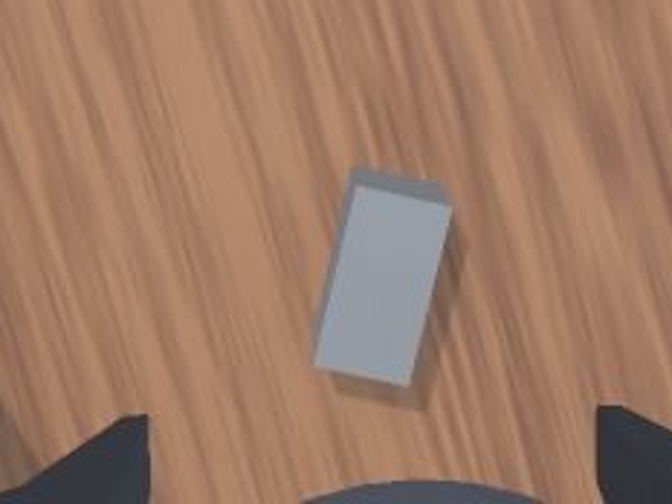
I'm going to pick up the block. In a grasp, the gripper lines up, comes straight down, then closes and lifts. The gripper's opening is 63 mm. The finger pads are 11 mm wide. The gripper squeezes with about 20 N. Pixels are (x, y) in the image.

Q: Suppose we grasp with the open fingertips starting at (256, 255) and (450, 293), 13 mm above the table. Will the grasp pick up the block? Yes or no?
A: Yes
